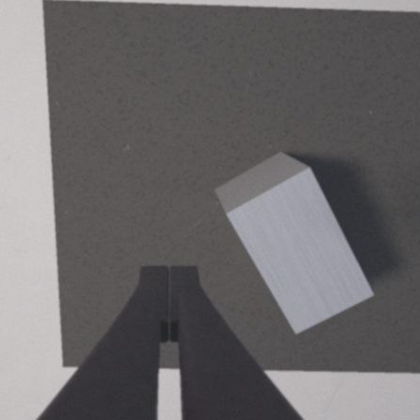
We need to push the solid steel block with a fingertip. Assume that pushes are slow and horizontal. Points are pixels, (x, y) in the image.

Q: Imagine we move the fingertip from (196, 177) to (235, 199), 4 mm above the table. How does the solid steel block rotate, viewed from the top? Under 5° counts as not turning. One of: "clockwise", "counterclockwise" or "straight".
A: straight
